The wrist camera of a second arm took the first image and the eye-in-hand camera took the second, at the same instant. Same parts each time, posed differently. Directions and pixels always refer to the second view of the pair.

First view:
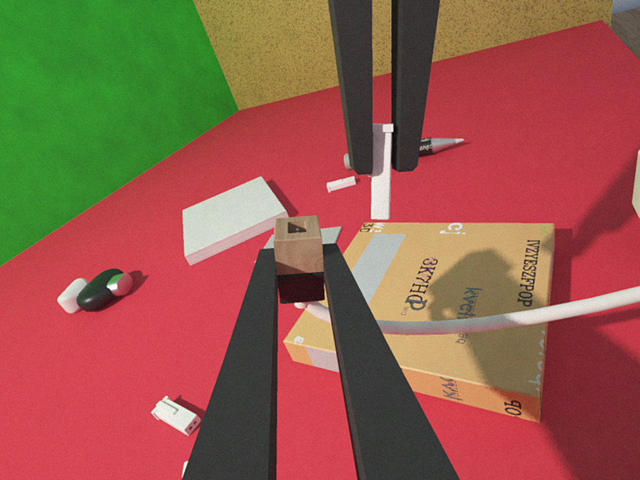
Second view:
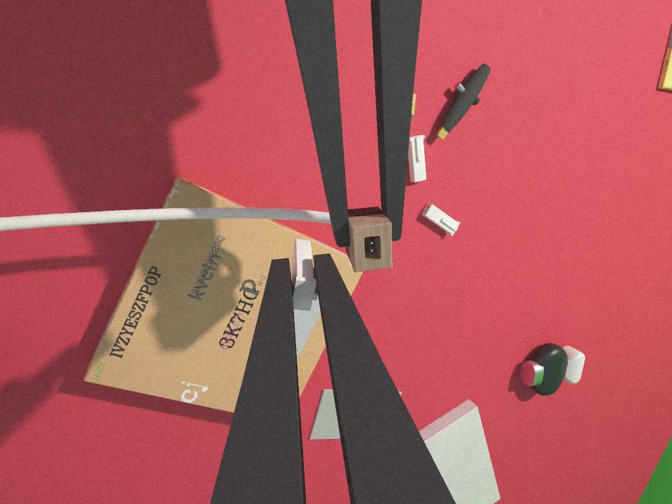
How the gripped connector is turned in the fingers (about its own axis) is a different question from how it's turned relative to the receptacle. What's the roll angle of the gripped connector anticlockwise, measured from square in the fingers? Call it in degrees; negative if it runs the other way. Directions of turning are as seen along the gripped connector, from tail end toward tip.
-15
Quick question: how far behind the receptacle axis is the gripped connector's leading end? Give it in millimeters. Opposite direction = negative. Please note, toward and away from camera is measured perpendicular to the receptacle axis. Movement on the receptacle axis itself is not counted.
-9.8
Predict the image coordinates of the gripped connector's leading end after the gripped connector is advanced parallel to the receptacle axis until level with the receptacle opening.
[300, 247]
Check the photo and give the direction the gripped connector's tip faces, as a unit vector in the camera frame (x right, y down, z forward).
[-0.10, -0.49, 0.87]

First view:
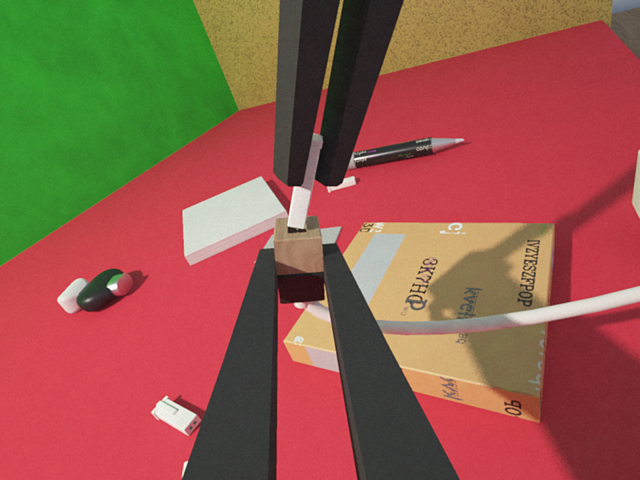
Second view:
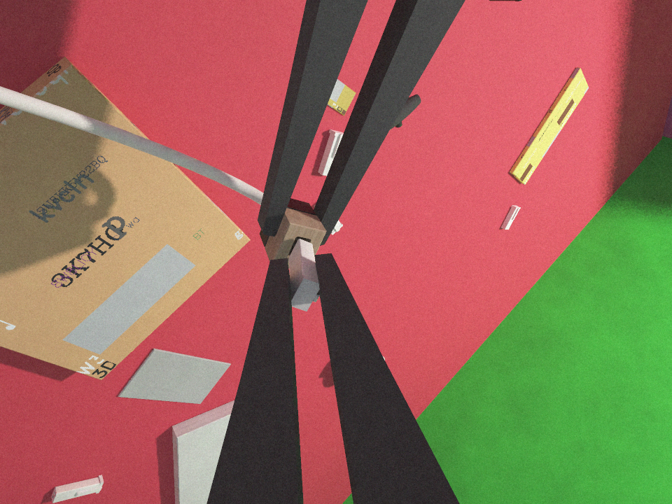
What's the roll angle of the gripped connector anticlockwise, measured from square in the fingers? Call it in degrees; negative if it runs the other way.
-31
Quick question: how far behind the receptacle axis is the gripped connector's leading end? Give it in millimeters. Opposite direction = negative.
0.0
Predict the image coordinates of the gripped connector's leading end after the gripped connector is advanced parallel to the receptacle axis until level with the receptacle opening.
[299, 248]
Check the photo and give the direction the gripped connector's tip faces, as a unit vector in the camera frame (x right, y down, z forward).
[-0.13, -0.47, 0.87]
